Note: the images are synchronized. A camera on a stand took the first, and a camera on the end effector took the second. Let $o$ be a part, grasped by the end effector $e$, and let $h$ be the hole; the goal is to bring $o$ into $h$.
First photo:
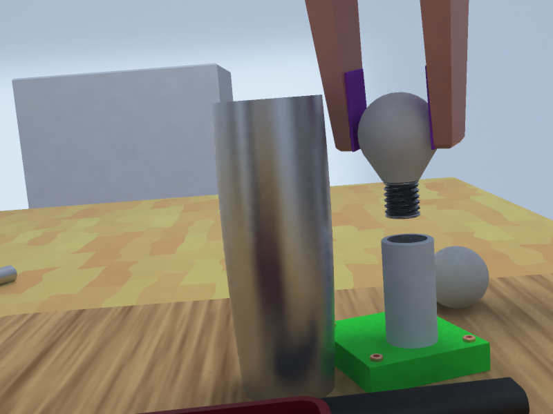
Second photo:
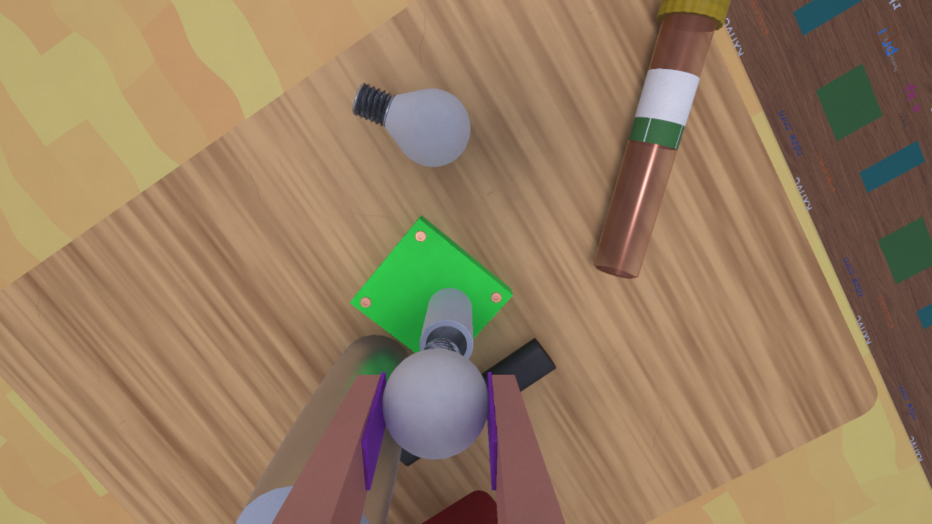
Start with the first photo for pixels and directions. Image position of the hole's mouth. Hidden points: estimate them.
[407, 238]
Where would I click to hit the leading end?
[402, 216]
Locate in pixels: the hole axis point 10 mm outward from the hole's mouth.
[405, 213]
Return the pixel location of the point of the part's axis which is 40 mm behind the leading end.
[397, 112]
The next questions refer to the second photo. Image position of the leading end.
[441, 355]
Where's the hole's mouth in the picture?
[446, 345]
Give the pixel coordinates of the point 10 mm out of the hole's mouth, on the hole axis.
[445, 356]
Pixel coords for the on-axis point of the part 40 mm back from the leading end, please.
[434, 417]
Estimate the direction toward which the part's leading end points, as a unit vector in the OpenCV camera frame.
[0.00, -0.24, 0.97]
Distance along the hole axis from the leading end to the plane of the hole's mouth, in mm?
8.9 mm
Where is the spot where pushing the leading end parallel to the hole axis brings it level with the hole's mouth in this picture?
[442, 345]
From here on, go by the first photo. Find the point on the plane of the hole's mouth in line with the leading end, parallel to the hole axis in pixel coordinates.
[403, 238]
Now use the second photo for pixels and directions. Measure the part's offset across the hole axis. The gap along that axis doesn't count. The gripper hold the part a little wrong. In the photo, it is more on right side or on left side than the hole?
Left side
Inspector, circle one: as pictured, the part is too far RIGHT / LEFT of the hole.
Left
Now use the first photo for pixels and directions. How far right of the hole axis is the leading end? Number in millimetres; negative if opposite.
-1.3
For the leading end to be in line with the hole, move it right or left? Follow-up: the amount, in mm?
right, 1.3 mm
